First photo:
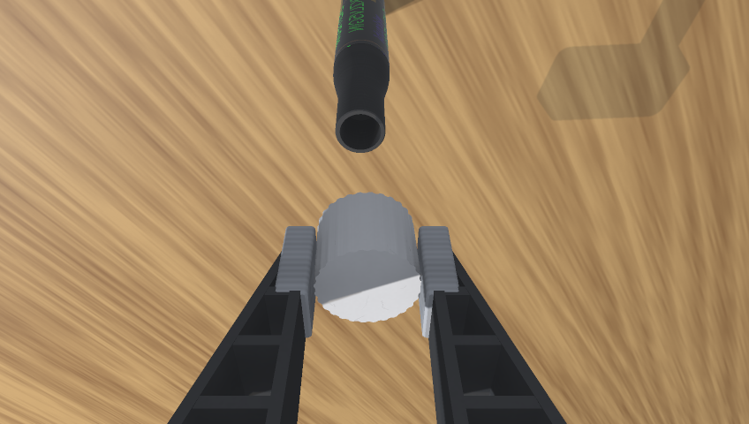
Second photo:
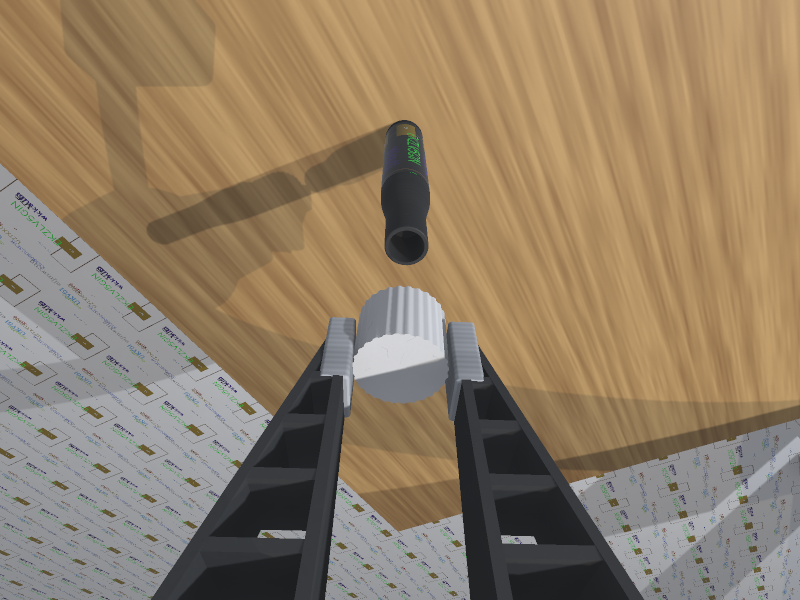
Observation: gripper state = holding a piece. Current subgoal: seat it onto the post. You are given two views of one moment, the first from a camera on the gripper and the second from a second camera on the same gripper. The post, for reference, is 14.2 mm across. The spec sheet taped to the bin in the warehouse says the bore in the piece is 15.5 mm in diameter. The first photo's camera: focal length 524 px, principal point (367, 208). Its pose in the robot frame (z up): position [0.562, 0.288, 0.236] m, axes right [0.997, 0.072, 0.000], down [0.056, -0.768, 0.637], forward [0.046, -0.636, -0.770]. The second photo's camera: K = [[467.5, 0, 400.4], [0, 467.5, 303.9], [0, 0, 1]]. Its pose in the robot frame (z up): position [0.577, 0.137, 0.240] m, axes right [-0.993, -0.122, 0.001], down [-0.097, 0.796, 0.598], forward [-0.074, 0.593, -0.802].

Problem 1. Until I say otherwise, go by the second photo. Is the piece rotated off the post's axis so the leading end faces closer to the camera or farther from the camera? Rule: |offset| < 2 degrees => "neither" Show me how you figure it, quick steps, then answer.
If it were straight, the piece would be seen about 39° from end-on
It's seen about 39° from end-on
Its tail end leans 39 - 39 = 0°
So: neither
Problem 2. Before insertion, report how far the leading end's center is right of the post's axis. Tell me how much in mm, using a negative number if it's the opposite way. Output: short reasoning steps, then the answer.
Leading end at (402, 321), post at (406, 246)
Gap along the axis ≈ 39.5 mm
Pushed straight on, it lands at (401, 243)
Its miss has a component of 4.6 px left
Scale that way ≈ 3.14 px/mm
Offset = 4.6 / 3.14 = 1.5 mm
So: -1.5
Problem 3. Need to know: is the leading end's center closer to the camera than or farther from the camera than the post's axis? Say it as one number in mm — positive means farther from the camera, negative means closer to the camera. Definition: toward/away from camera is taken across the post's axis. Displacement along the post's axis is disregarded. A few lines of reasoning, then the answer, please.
The second photo: leading end at (402, 321), post at (406, 246)
The first photo: leading end at (365, 229), post at (360, 132)
Let g be the gap along the axis, d the offset away from the second photo's camera, and s the offset to the right in the second photo
s ≈ -1.5 mm
In the second photo it looks 18.4 mm out along the axis: 0.5 g + 0.87 d + 0.01 s = 18.4
In the first photo it looks 21.6 mm out along the axis: 0.52 g - 0.85 d + 0.08 s = 21.6
Solving: g = 39.4 mm, d = -1.5 mm
So: -1.5
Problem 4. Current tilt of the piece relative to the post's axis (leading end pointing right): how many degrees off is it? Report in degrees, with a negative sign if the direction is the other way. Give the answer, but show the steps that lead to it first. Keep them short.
Leading end at (402, 321)
10 mm back along its center line: (401, 347)
If it were straight, that would be at (402, 348)
The difference has a component of 1.2 px left
At about 4.29 px/mm, that's 1.2 / 4.29 = 0.3 mm
Its tail end leans asin(0.3 / 10) = 2° that way, so its leading end points right
So: 2
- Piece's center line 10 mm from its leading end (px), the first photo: (366, 261)
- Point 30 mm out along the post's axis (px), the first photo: (359, 198)
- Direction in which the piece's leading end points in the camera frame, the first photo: [-0.03, -0.64, 0.77]
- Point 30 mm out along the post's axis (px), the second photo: (407, 302)
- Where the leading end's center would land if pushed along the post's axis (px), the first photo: (365, 136)
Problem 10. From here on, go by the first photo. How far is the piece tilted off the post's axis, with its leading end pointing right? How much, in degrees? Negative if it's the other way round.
-2
